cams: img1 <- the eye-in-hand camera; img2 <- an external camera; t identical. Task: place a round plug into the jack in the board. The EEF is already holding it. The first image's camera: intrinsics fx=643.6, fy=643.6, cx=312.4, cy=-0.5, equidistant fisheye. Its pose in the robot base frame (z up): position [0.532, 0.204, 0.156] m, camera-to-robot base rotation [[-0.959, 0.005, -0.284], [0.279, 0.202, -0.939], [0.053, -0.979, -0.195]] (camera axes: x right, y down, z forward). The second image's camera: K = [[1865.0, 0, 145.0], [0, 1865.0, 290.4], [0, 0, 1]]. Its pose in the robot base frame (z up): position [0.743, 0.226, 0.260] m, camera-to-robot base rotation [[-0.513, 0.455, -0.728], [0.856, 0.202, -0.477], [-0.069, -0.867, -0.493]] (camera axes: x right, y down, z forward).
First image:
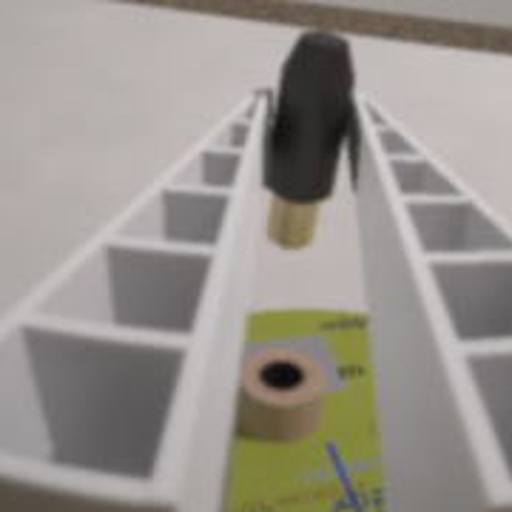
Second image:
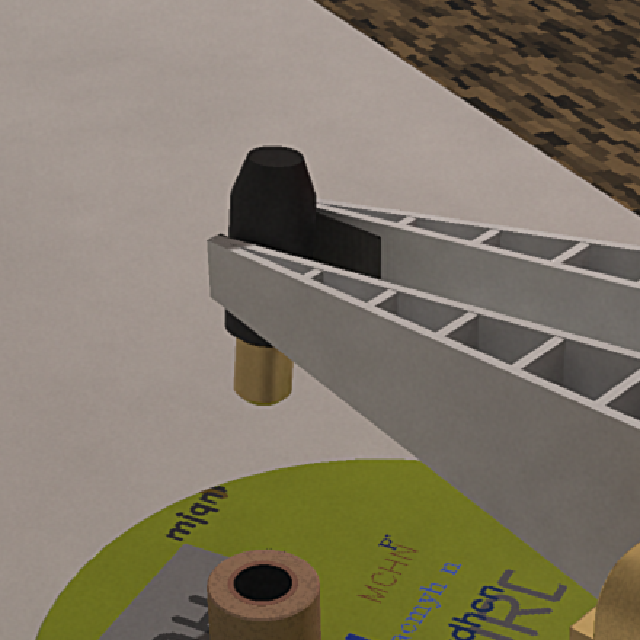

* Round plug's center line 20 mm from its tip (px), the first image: (303, 159)
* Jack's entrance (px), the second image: (262, 582)
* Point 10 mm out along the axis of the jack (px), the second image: (260, 540)
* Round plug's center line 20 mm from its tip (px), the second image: (267, 294)

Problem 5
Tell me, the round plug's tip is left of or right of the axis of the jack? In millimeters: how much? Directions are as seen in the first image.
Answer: 0.3 mm right
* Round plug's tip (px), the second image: (262, 395)
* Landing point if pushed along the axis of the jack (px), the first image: (282, 380)
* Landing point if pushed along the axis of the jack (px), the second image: (270, 586)

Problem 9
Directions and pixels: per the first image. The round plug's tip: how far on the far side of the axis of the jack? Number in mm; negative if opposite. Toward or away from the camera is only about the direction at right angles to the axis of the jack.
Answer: -1.8

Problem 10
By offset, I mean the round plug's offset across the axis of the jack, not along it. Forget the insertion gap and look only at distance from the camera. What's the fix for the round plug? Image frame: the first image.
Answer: Move it away from the camera.
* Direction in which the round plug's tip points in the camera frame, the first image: [-0.16, 0.96, 0.21]

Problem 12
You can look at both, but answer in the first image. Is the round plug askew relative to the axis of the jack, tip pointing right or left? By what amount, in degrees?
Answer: 6 deg left

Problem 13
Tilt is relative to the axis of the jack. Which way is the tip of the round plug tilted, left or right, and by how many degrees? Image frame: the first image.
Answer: Left, 6 degrees
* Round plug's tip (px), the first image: (288, 241)
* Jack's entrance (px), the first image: (281, 375)
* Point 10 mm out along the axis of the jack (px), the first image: (283, 347)
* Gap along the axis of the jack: 42.7 mm
